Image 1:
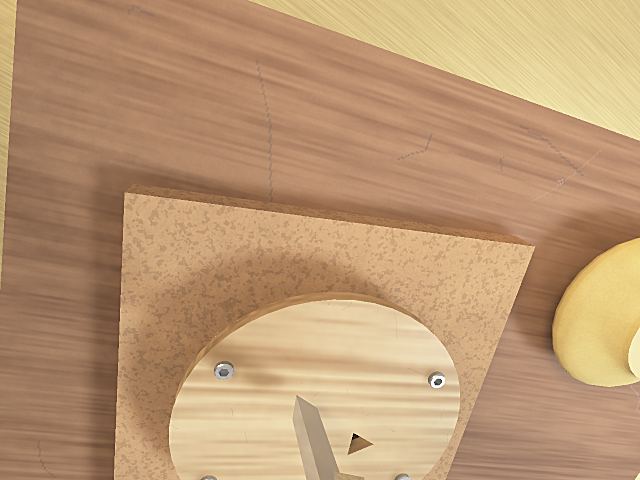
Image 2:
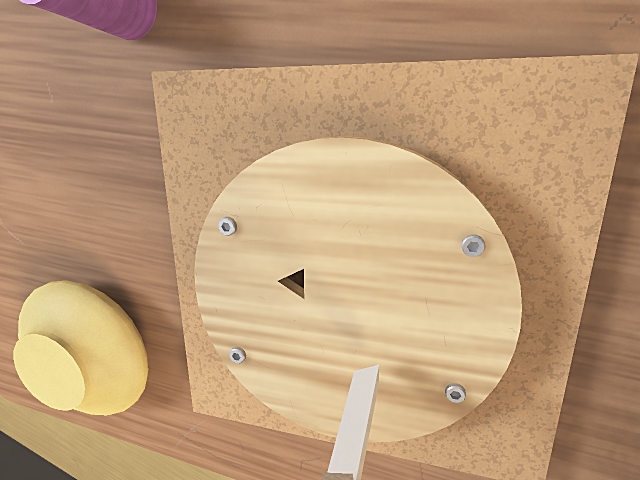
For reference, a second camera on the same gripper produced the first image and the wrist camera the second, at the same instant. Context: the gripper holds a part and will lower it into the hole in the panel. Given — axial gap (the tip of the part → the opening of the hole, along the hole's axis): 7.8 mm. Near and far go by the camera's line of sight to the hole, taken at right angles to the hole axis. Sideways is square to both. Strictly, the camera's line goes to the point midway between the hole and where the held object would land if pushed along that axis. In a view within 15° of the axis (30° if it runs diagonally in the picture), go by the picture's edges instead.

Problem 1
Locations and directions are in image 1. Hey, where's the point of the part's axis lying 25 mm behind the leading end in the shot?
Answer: [318, 465]
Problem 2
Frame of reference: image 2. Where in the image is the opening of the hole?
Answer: [294, 283]
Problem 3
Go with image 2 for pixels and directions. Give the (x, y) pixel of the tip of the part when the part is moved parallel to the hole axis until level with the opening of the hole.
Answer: [374, 358]
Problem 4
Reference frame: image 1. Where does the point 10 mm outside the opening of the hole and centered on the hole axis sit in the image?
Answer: [366, 468]
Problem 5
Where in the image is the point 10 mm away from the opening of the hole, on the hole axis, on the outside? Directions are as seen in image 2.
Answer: [283, 296]
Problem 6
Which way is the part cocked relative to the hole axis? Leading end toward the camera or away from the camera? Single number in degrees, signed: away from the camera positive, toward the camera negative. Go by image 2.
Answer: -9
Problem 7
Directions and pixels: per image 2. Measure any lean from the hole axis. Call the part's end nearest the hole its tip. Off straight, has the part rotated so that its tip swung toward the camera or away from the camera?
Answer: Toward the camera
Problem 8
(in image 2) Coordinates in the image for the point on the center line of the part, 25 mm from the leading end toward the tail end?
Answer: [354, 449]
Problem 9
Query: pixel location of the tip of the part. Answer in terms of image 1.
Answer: [302, 407]
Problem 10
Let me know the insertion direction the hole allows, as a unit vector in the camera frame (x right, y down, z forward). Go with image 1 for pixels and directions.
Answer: [-0.17, -0.35, 0.92]
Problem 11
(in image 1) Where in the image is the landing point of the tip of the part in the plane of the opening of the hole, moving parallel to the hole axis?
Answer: [298, 390]
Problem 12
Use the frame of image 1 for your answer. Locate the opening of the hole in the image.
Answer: [358, 444]
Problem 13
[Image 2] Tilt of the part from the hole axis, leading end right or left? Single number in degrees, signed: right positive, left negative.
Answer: -4
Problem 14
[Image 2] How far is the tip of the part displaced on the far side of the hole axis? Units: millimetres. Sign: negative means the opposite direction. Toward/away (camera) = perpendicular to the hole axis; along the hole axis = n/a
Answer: +11
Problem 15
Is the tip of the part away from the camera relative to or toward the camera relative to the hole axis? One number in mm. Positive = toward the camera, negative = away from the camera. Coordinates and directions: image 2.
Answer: -11
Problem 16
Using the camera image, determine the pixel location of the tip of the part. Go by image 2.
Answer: [370, 373]
